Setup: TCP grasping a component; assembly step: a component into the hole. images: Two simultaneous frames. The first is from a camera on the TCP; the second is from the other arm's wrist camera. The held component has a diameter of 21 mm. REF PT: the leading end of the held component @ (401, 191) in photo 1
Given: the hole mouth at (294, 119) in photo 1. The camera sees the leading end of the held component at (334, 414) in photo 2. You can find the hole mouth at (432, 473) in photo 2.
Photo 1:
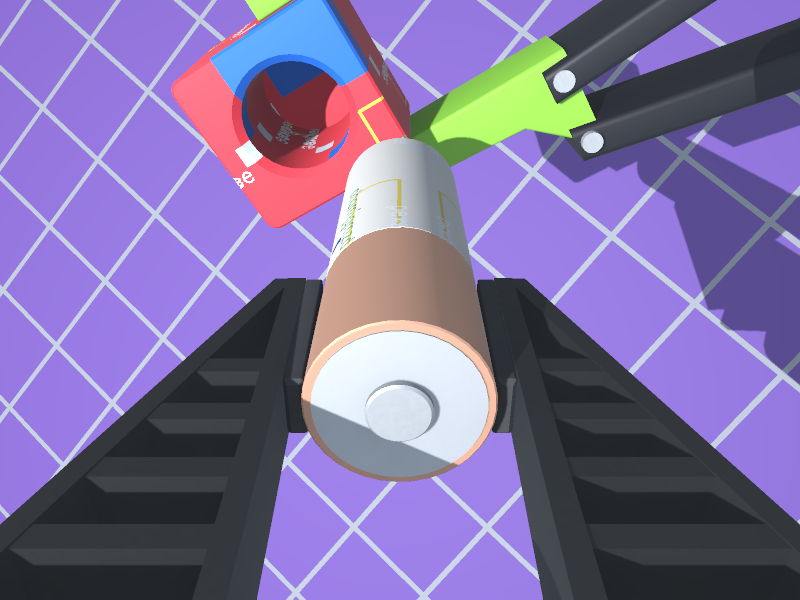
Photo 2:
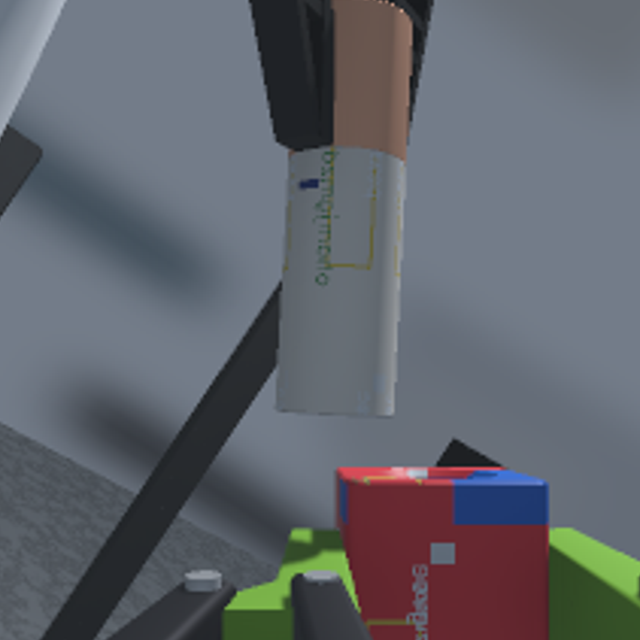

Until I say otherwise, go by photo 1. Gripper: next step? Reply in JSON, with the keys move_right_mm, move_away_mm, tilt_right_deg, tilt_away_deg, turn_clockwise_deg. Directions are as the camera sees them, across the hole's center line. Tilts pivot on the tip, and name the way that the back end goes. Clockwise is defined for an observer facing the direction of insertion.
{"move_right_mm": -22.8, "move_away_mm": -5.9, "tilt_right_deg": 1, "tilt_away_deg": 3, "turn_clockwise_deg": 0}
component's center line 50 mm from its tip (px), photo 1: (400, 317)
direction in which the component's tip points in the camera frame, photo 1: [0.00, -0.46, 0.89]
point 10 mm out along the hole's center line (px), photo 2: (432, 421)
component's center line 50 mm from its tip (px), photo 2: (348, 134)
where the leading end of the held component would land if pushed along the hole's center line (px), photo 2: (333, 478)
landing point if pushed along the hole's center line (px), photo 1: (400, 170)
